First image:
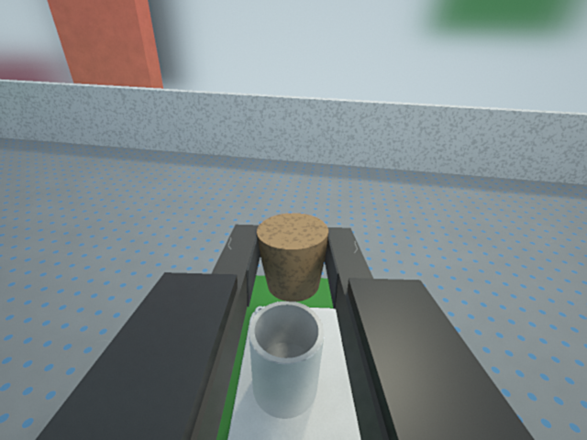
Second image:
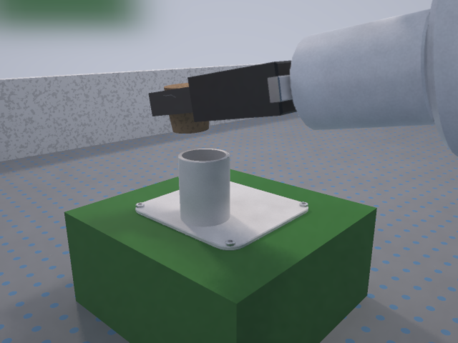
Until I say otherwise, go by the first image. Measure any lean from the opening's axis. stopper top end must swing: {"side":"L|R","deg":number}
{"side":"R","deg":2}

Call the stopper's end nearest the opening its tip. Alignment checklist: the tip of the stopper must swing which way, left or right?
left

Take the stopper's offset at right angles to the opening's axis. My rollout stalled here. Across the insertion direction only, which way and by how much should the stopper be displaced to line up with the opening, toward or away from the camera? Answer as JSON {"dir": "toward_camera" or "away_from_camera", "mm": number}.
{"dir": "toward_camera", "mm": 13.8}

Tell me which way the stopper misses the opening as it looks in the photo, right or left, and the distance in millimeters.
Right, 2.2 millimeters

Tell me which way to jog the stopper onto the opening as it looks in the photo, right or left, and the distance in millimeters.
Left, 2.2 millimeters

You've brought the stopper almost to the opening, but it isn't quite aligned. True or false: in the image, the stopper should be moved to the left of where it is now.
True

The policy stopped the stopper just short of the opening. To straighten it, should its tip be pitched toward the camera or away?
Its tip should be pitched away from the camera.

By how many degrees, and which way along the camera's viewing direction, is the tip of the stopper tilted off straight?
2° toward the camera

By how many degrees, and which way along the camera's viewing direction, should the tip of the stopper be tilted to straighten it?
2° away from the camera
